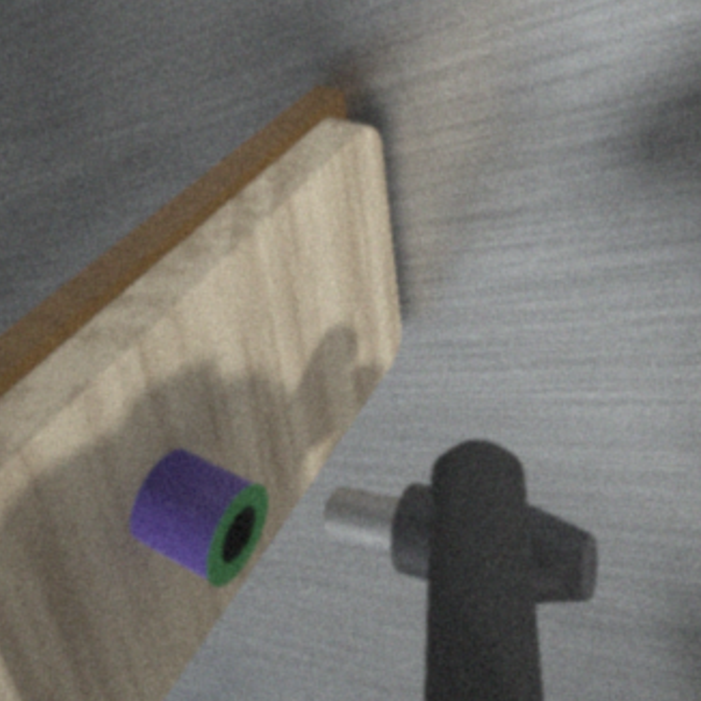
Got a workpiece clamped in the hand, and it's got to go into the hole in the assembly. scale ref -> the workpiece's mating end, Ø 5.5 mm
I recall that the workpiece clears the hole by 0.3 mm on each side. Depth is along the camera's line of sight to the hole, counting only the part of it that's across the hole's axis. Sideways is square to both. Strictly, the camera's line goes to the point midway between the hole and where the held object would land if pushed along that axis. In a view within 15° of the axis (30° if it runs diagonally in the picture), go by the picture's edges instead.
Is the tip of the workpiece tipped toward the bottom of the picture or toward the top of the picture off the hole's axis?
down
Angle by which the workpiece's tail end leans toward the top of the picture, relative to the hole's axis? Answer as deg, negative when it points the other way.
9
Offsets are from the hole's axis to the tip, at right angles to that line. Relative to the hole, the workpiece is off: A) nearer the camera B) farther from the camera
B
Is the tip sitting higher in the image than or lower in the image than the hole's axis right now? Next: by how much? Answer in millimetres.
6.4 mm higher
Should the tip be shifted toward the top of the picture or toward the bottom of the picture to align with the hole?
down
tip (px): (332, 509)
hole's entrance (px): (238, 533)
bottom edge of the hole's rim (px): (225, 563)
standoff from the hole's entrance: 6.3 mm
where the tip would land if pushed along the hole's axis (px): (292, 490)
